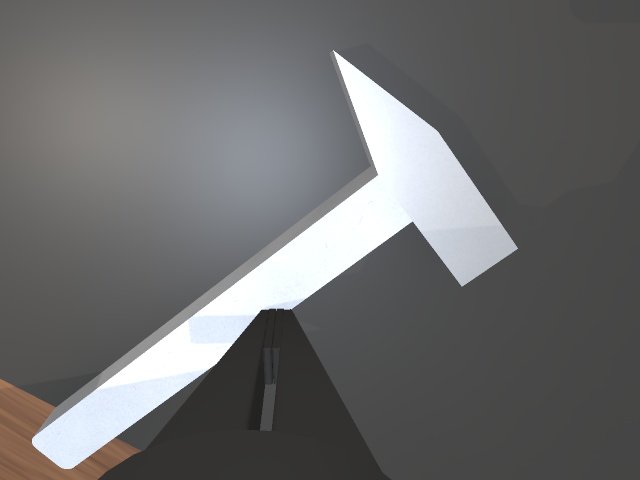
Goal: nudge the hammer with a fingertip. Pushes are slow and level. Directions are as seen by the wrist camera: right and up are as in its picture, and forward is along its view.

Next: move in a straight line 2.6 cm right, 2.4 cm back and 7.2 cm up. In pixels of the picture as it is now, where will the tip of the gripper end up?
(363, 82)

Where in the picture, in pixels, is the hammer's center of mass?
(397, 199)

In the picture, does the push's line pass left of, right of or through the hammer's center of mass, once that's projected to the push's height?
Left of it

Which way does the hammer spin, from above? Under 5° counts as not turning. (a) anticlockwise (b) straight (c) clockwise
c
